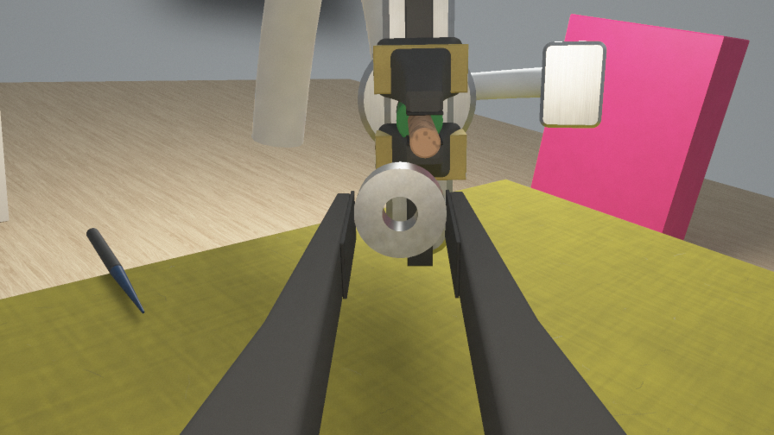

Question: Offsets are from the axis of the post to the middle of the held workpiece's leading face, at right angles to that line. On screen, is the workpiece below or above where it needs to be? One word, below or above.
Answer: below
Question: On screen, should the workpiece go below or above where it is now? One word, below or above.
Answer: above
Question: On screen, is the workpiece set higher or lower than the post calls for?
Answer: lower
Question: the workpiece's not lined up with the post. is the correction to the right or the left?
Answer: to the right
